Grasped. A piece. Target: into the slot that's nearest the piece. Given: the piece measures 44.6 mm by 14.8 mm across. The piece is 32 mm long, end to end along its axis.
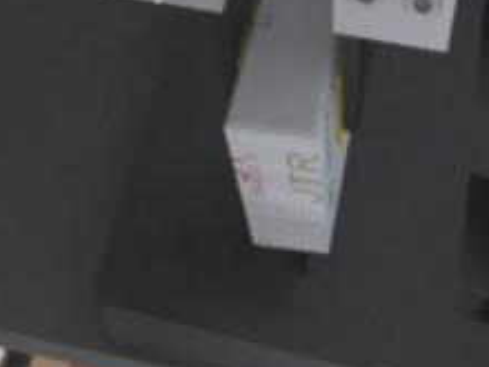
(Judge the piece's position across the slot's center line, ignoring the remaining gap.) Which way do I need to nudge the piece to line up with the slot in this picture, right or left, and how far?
Left, 3.1 mm
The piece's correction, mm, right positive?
-3.1 mm
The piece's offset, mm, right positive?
3.1 mm
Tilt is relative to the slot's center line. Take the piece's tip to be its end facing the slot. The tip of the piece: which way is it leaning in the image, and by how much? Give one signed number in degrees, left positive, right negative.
-18°
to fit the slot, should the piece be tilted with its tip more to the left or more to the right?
left
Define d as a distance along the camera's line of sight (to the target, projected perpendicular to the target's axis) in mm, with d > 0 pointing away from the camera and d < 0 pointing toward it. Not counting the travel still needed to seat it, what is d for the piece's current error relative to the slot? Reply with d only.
-5.0
